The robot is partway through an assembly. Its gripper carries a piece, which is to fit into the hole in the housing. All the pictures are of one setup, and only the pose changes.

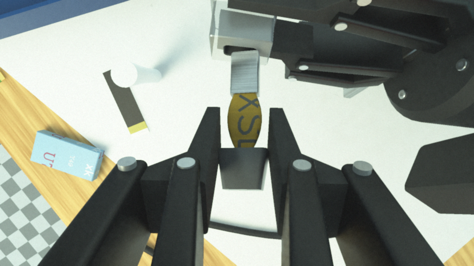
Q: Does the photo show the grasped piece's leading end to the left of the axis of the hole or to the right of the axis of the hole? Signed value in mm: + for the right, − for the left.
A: 2.5
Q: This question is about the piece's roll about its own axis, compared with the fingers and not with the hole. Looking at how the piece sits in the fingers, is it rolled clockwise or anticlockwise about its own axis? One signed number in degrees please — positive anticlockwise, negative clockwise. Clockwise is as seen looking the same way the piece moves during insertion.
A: 10
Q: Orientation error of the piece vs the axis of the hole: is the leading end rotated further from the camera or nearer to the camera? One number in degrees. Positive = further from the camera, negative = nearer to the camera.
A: -1
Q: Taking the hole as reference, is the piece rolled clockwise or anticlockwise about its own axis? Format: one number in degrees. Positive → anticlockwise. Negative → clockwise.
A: 13
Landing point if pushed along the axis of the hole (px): [246, 51]

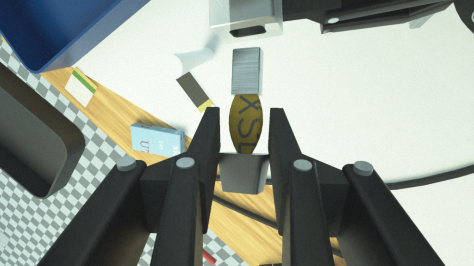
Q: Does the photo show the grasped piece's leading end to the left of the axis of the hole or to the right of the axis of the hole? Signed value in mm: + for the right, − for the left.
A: -0.2
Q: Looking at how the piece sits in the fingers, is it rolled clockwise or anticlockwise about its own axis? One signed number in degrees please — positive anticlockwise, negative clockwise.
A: 20
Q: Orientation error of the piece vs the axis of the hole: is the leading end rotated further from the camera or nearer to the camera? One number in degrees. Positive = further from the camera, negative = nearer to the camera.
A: -2
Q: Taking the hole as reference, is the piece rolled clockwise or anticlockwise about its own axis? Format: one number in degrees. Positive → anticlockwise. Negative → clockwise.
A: 2
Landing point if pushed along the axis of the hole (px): [247, 31]

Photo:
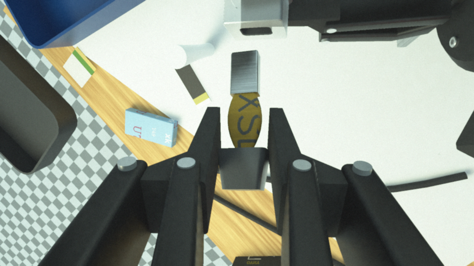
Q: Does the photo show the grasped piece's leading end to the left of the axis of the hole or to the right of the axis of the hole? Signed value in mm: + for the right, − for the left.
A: -3.8
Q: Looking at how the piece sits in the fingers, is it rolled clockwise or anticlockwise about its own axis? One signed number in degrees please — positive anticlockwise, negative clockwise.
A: 14
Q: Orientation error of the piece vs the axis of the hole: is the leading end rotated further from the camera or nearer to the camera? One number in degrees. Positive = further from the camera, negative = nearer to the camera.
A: 10
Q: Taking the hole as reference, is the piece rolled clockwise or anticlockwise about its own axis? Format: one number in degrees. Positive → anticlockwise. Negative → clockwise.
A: 0
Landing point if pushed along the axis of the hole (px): [247, 24]

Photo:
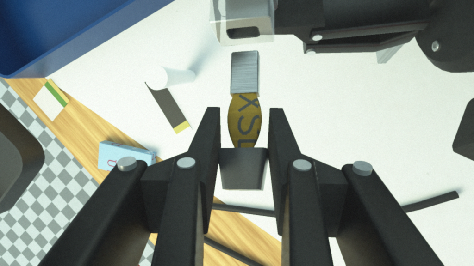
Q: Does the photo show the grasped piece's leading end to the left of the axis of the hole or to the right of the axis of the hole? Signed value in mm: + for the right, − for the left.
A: 1.2
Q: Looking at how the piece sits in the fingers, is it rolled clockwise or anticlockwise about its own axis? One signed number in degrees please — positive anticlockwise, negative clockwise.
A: 10
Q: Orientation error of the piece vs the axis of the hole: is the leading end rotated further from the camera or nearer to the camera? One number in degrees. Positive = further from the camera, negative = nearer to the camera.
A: 0
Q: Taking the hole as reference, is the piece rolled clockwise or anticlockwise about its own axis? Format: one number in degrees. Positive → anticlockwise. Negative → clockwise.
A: -1
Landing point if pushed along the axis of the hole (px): [246, 31]

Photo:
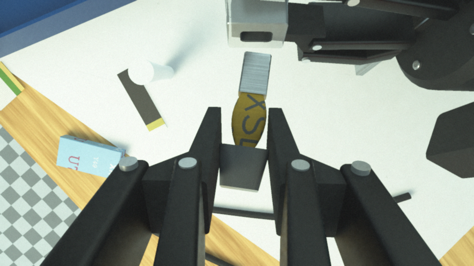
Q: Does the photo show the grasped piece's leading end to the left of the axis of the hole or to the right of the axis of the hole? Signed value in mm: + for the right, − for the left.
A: 0.7
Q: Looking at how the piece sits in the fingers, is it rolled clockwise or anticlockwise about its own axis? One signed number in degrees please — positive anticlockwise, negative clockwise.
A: 0
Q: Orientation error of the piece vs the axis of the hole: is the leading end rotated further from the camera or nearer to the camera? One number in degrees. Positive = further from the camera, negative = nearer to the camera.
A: 2
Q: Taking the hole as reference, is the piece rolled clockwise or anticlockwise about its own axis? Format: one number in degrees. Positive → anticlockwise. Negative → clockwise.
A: 0
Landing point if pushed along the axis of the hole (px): [258, 34]

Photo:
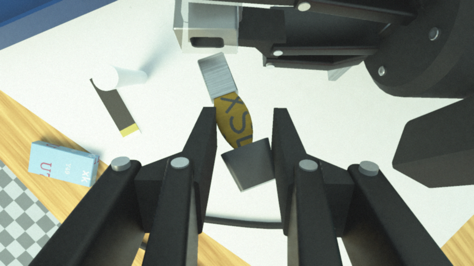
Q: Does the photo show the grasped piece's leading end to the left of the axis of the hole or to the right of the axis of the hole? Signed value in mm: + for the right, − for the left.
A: 1.6
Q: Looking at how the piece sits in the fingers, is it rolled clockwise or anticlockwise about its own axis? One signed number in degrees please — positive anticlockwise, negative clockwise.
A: 0
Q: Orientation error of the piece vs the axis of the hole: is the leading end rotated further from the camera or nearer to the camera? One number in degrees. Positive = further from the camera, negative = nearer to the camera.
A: 4
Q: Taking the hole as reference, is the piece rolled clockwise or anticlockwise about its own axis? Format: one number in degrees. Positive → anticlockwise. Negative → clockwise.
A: 0
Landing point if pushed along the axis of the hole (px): [211, 44]

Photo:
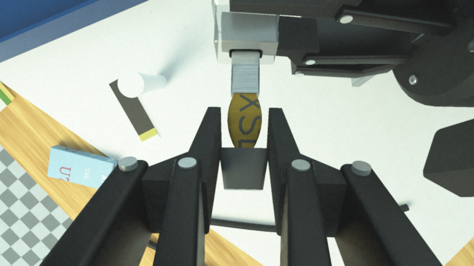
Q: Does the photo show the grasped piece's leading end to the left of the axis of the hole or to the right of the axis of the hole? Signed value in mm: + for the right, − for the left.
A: 0.0
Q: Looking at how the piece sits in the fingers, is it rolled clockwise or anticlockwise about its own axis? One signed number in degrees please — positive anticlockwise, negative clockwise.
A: 0
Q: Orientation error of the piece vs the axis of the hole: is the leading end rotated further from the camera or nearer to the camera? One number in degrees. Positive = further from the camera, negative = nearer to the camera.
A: 0
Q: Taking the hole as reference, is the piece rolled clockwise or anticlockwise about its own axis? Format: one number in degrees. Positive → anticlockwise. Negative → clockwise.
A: 0
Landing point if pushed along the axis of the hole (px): [245, 54]

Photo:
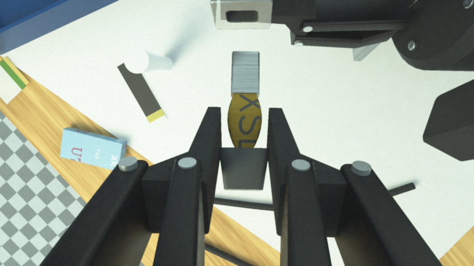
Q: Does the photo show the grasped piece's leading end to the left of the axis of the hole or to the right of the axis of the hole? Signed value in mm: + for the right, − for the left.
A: 1.8
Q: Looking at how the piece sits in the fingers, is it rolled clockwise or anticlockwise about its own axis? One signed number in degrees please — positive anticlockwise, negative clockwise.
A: 0
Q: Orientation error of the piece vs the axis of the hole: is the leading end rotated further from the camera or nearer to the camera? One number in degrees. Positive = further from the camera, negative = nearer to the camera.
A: 0
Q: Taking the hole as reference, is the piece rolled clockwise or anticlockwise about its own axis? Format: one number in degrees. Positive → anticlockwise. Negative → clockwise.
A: -2
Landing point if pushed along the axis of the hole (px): [246, 16]
